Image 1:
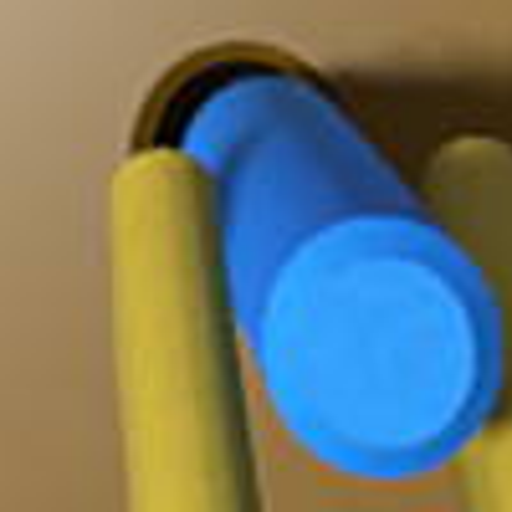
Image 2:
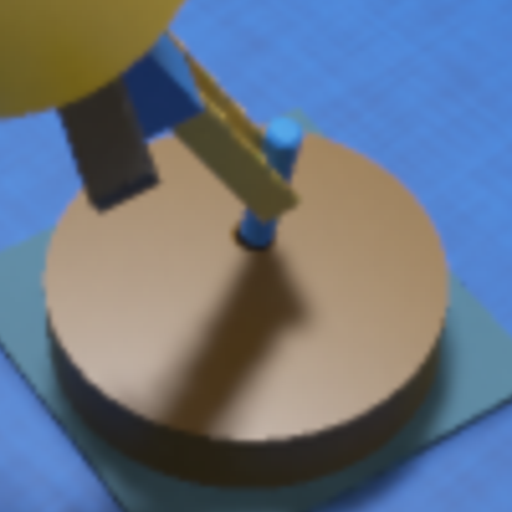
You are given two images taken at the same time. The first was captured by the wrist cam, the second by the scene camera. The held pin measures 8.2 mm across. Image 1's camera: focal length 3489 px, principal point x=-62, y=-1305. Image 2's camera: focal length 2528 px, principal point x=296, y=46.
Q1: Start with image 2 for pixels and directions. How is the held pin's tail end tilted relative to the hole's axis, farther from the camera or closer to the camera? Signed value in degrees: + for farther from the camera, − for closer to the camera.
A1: -8

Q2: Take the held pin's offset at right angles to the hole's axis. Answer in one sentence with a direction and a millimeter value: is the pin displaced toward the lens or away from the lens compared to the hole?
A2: It is displaced 1 mm toward the lens.

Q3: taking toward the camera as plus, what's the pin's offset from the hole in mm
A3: +1 mm

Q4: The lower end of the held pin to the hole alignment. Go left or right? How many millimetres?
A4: 1 mm left

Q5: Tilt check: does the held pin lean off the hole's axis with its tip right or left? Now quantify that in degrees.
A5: 7° left

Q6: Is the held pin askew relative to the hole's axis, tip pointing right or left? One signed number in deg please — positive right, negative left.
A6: -7

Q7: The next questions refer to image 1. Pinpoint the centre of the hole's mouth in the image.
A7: x=245, y=164

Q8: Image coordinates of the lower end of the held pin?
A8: x=268, y=170

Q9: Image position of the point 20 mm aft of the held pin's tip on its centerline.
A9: x=315, y=242

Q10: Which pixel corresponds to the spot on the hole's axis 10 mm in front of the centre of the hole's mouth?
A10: x=224, y=214

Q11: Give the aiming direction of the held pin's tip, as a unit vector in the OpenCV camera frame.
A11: [0.00, 0.26, 0.96]

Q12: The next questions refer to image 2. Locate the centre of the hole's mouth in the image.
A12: x=254, y=234

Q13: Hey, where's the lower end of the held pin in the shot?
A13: x=257, y=232

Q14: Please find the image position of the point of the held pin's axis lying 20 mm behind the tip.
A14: x=270, y=186

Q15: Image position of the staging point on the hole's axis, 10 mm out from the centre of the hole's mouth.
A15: x=255, y=205

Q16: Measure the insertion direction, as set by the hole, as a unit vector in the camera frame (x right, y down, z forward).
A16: [-0.04, 0.70, 0.71]

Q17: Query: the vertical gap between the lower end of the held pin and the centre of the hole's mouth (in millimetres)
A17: 2

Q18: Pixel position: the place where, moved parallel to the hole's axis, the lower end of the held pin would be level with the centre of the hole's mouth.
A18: x=256, y=237

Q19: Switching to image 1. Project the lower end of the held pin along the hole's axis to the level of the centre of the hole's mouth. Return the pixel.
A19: x=271, y=161
